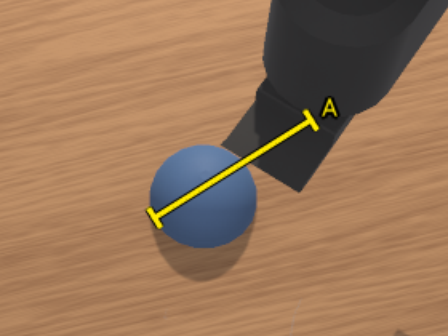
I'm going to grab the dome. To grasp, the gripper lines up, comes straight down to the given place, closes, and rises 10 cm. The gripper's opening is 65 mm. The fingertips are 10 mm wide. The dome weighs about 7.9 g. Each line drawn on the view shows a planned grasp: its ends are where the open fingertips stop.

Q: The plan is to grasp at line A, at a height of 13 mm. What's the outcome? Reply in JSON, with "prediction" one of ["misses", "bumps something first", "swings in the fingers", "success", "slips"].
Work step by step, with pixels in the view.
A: Open fingertips: (154, 217) and (310, 120)
Way in: clear.
The fingers overlap it by 6 mm from their tips.
They meet a corner or a slope.
That's too steep for friction to hold.
Answer: {"prediction": "slips"}
